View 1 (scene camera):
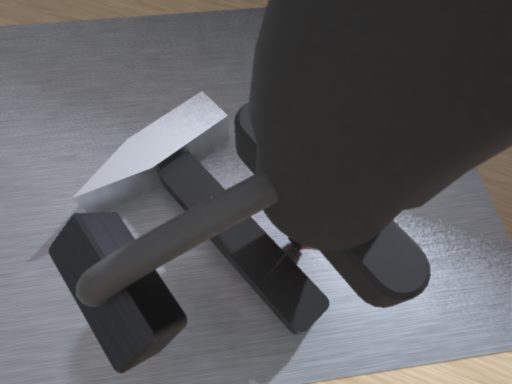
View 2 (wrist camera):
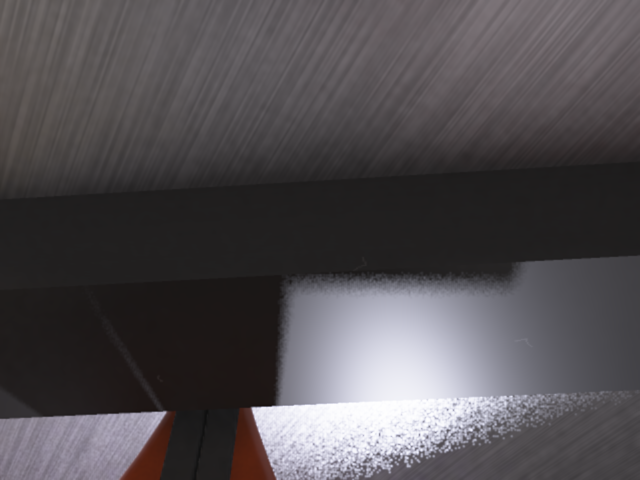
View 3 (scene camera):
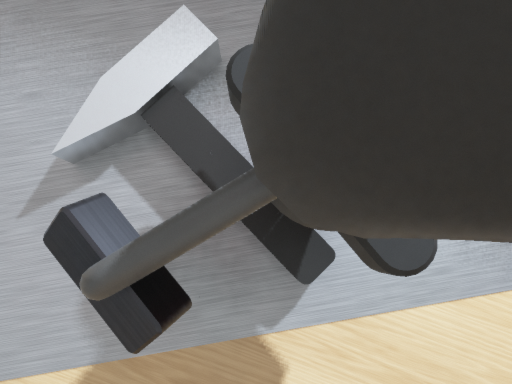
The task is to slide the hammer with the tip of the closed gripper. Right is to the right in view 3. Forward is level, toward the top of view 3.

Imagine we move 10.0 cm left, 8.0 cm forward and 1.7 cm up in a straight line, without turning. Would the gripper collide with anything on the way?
Yes.
